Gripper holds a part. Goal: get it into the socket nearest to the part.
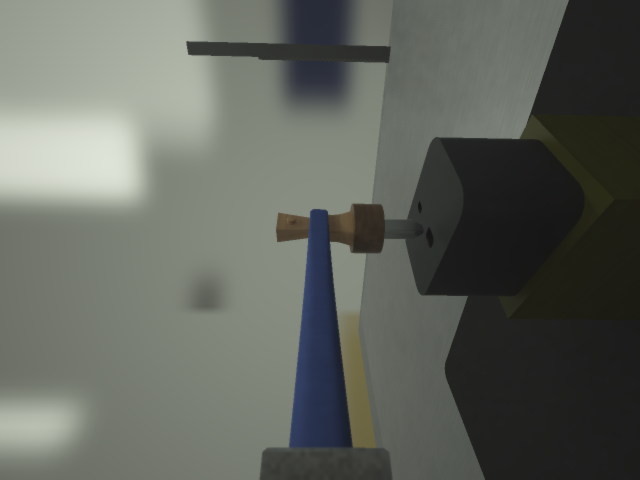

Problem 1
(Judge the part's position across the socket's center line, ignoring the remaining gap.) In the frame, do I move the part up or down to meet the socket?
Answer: down
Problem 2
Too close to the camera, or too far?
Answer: Too close.
